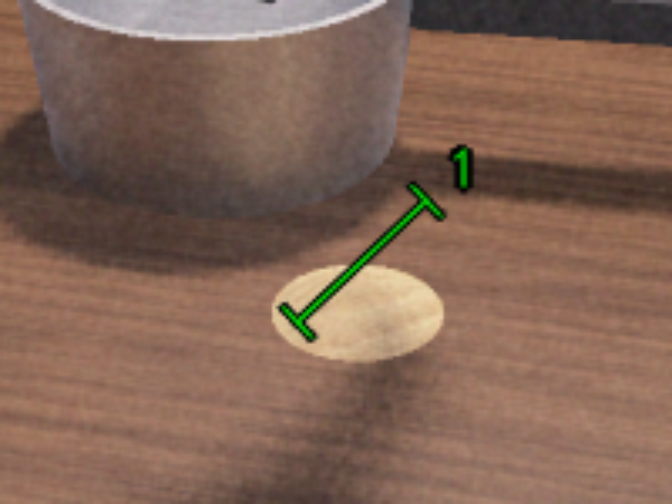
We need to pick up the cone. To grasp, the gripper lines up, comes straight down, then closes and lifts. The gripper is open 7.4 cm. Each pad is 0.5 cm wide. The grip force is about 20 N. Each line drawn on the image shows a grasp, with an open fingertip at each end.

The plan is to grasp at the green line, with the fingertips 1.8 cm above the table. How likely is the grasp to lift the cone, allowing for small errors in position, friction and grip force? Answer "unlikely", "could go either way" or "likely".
unlikely
